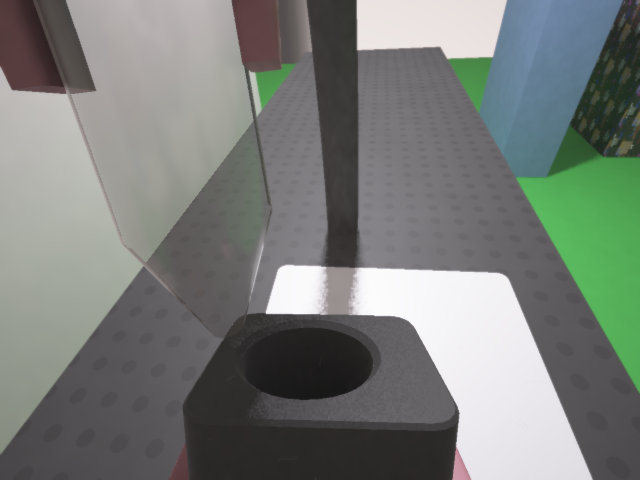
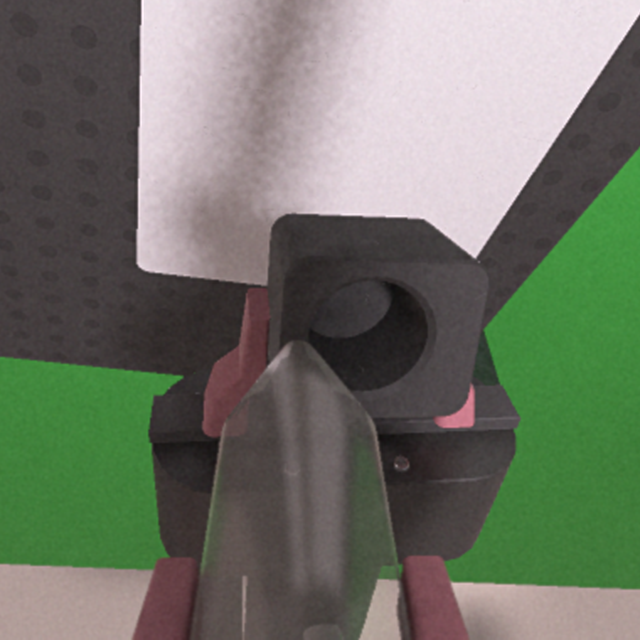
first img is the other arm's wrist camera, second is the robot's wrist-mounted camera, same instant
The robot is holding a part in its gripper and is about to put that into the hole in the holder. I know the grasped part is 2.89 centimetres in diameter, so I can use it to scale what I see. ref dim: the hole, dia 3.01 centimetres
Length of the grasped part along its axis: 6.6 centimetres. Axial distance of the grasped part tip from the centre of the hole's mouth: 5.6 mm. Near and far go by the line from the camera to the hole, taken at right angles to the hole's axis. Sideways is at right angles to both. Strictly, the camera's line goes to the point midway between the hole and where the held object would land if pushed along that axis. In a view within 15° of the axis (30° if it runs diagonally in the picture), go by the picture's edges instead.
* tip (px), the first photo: (228, 327)
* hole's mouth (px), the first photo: (308, 351)
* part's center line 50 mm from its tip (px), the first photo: (167, 89)
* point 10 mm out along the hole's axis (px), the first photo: (308, 310)
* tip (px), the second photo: (298, 353)
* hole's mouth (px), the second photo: (370, 340)
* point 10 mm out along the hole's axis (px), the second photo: (381, 362)
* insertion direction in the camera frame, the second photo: [-0.13, -0.30, 0.94]
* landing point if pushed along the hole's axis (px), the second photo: (295, 341)
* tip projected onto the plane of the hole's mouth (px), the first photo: (229, 350)
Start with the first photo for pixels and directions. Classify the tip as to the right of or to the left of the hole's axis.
left
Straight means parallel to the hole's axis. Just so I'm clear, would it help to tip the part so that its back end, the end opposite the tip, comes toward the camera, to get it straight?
No
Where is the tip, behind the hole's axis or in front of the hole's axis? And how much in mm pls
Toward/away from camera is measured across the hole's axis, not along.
behind, 3.3 mm
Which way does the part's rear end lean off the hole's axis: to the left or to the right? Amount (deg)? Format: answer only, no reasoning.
left, 8°
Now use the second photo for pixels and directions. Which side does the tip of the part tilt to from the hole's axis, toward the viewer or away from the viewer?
toward
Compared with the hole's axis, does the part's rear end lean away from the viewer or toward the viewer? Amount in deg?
away, 6°
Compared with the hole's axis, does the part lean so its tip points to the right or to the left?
right
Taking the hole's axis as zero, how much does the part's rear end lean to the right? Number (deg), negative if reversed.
-10
